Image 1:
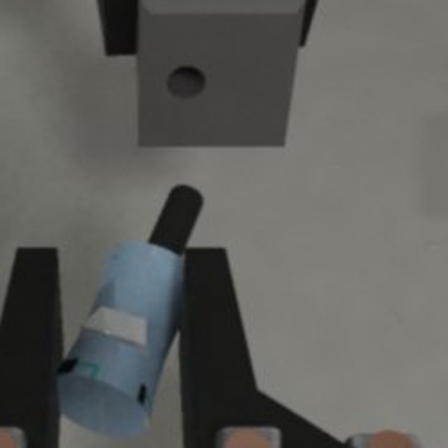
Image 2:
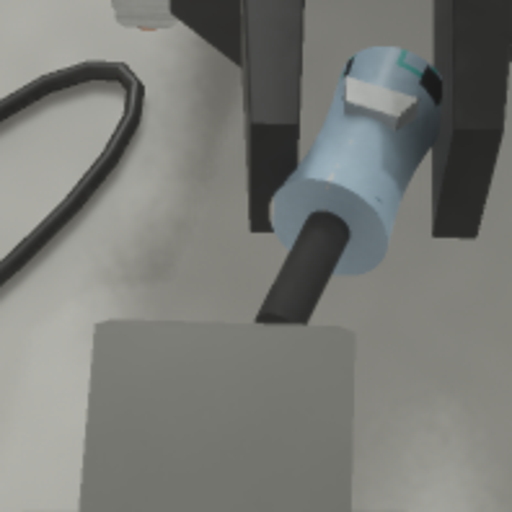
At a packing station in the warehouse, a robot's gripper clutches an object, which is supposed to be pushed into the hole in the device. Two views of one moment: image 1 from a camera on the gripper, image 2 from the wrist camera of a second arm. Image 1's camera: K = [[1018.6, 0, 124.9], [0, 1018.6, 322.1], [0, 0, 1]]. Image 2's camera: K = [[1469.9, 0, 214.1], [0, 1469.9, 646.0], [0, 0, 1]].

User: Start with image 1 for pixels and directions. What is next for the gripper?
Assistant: Swing the object's rear end 21° to the right and 7° nearer to the camera, pivoting on its leading end. Shift the object 1.1 mm to the right and 11.3 mm nearer to the camera. Then push it straight in.

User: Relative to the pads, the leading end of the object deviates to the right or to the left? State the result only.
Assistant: right

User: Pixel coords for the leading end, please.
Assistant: (187, 196)

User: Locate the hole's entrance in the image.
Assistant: (186, 82)

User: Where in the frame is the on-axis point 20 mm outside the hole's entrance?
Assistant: (192, 165)

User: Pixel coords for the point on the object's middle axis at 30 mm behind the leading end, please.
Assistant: (118, 356)

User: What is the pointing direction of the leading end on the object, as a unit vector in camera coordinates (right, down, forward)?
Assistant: [0.34, -0.78, 0.53]

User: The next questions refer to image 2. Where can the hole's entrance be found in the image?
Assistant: (274, 385)

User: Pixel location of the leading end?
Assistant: (276, 330)

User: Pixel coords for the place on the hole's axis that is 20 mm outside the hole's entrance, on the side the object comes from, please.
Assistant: (281, 212)

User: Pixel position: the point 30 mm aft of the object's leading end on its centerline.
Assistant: (371, 144)

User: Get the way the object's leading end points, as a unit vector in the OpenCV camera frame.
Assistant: [-0.39, 0.82, -0.42]

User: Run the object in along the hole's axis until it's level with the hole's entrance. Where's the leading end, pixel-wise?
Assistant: (271, 437)

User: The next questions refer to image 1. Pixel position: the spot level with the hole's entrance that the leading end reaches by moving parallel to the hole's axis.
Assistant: (183, 144)

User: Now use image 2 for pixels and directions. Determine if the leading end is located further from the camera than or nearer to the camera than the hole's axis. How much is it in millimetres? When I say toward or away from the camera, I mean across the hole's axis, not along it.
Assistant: further, 11.4 mm

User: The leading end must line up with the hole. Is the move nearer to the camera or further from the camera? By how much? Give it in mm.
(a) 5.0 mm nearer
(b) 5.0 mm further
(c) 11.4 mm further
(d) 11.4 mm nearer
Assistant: d
